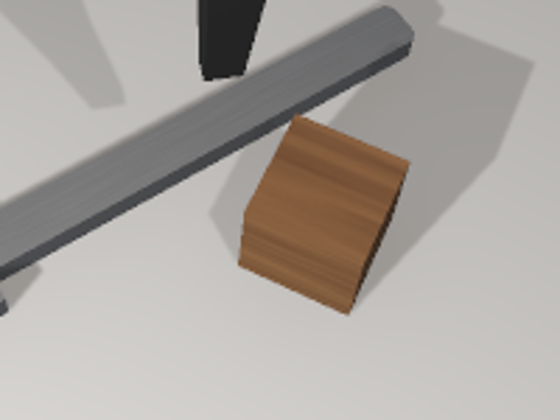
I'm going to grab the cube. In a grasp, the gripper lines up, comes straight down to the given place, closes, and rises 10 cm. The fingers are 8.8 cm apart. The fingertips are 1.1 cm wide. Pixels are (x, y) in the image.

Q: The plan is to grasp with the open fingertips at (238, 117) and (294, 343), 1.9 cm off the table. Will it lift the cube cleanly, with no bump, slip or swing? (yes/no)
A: no
